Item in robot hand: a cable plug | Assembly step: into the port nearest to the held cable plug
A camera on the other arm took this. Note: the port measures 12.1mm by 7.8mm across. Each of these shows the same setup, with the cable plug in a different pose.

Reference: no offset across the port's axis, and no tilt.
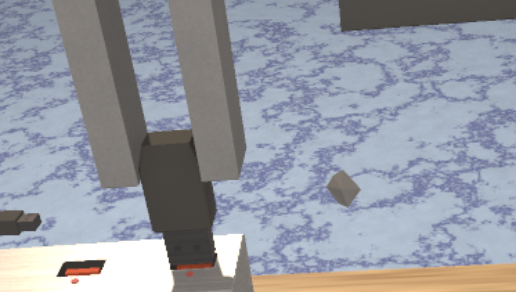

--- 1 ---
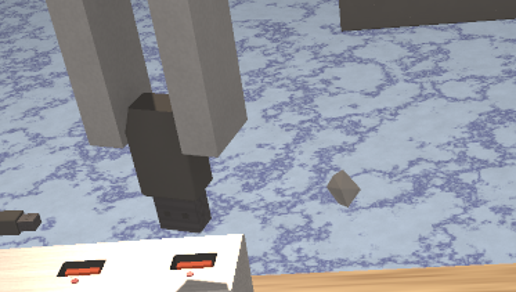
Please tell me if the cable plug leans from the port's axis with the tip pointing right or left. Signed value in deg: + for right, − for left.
1
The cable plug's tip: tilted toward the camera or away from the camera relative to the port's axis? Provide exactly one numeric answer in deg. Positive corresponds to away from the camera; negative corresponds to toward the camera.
5
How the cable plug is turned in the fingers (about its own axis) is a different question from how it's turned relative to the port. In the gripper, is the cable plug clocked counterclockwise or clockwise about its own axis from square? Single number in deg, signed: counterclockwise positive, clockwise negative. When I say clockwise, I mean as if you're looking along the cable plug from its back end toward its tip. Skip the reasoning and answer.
0
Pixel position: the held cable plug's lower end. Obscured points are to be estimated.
[186, 223]
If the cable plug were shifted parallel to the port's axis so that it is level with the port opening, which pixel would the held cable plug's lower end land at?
[194, 261]
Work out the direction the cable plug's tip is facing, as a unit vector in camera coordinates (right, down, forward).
[0.09, 0.76, 0.65]

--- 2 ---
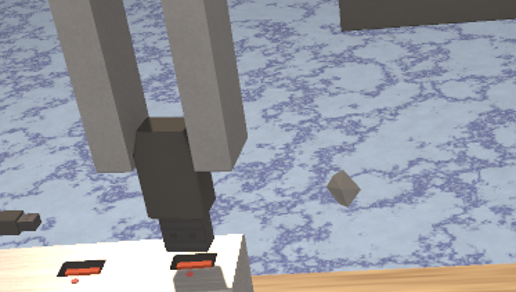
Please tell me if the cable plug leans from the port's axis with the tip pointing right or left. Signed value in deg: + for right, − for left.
0
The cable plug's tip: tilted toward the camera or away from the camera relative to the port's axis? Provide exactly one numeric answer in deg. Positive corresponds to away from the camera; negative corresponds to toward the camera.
2
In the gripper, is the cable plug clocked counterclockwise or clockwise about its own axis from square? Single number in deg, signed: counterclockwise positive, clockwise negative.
-1
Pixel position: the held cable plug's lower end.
[190, 245]
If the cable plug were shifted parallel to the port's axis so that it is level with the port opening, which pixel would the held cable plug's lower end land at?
[193, 261]
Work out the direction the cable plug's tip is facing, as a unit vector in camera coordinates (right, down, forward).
[0.08, 0.80, 0.60]

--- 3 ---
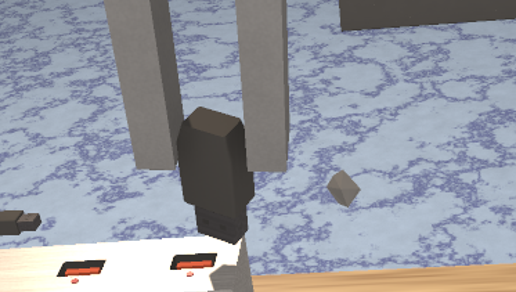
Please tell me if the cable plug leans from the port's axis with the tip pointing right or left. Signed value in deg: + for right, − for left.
-3
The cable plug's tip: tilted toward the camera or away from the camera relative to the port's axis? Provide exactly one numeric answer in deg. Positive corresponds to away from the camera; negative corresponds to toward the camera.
13
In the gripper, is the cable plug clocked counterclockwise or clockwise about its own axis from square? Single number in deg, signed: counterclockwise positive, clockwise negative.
-25
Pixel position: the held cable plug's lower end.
[223, 231]
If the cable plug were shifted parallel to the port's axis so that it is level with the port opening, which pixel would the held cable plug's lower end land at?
[227, 254]
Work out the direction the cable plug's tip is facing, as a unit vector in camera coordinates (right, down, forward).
[-0.01, 0.68, 0.74]

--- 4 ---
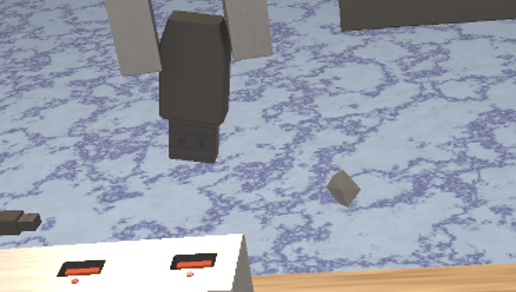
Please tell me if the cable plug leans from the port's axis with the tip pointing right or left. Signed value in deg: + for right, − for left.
-11
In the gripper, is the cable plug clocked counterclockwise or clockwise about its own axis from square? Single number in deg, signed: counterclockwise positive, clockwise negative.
-13
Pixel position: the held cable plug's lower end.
[194, 155]
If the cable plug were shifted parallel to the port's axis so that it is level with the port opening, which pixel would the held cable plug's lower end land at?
[211, 249]
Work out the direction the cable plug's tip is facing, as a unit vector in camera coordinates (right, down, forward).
[-0.10, 0.82, 0.56]

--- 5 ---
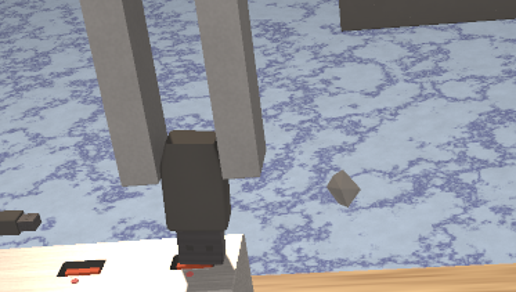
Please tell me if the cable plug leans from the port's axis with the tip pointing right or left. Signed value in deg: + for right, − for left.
-5
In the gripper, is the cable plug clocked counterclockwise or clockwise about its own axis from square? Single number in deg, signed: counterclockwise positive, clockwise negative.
0
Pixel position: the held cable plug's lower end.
[203, 258]
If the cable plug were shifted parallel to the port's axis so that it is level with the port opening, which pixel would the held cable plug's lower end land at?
[203, 260]
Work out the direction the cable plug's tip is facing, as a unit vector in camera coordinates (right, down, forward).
[0.00, 0.82, 0.57]

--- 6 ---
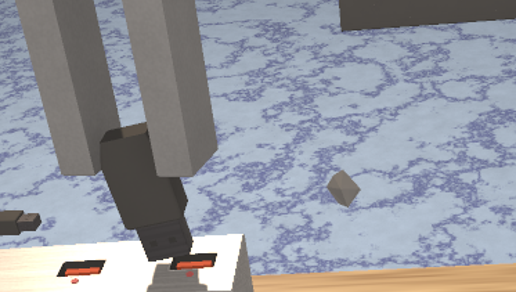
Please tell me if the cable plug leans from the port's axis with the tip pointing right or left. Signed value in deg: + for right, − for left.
7
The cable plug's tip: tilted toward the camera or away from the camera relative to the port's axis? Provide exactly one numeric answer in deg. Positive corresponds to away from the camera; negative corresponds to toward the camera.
-4
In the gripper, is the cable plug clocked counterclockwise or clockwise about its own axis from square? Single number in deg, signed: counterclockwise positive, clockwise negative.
13
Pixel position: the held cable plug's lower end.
[171, 252]
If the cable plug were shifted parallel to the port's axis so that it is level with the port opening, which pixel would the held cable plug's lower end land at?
[174, 262]
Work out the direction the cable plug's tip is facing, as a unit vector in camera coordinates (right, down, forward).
[0.22, 0.81, 0.54]
